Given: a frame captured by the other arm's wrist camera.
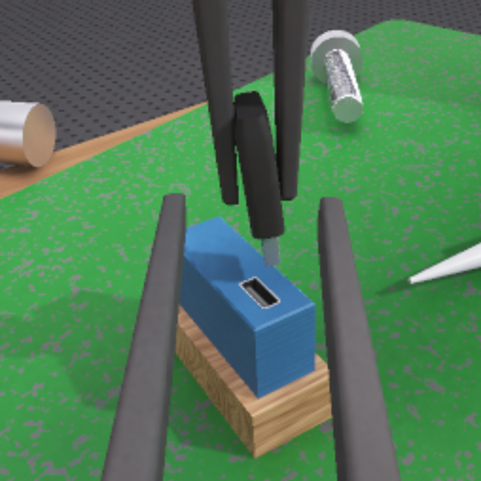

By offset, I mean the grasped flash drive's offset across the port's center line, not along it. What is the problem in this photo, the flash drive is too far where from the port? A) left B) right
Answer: B
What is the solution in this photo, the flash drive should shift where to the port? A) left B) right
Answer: A
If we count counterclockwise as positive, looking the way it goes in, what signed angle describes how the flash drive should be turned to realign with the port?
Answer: 26°
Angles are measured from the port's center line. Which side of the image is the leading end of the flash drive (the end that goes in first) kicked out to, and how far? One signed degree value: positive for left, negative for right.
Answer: -5°
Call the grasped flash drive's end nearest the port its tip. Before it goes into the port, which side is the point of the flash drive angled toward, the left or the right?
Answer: It's angled toward the right.
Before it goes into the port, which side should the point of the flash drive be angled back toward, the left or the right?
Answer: It should be angled back toward the left.
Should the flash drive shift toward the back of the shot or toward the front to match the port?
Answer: Toward the front
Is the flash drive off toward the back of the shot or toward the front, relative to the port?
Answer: Toward the back
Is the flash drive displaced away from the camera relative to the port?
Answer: Yes
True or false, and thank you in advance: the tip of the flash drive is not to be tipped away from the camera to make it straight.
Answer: True
